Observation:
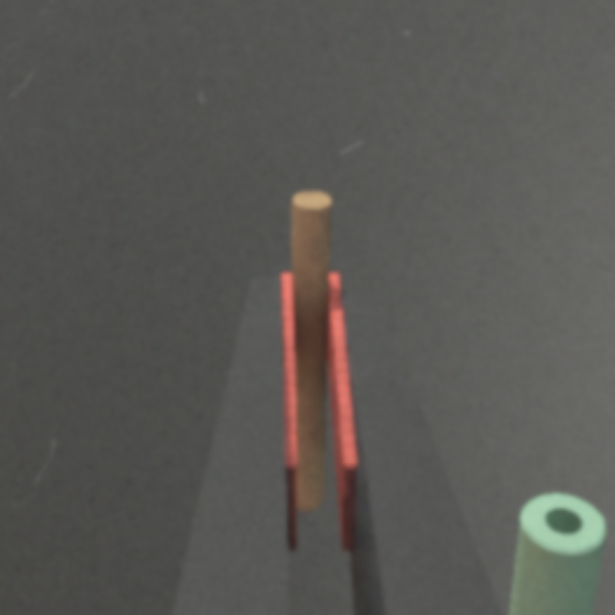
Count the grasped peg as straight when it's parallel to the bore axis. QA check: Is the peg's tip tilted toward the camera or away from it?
The tip is tilted 2° toward the camera.
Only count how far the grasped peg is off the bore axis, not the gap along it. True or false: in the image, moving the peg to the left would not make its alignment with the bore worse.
False
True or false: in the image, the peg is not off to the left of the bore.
False
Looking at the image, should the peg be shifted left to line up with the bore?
No
